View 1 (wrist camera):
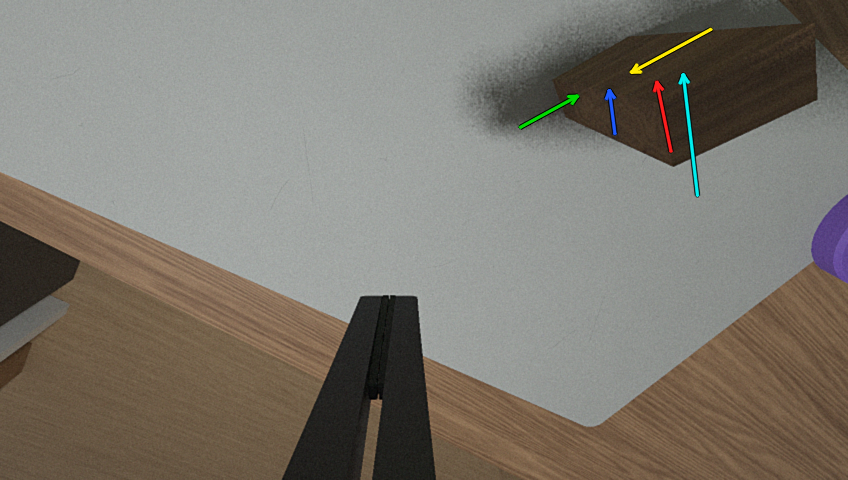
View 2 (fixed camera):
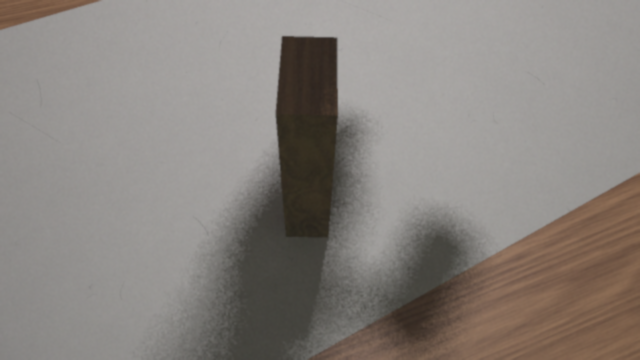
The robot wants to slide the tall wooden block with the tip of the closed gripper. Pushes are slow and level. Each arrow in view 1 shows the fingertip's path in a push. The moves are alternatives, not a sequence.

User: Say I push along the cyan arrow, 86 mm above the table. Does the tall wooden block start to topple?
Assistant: Yes.

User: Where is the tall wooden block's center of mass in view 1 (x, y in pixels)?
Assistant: [645, 86]

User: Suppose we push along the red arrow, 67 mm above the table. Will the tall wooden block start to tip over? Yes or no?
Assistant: Yes
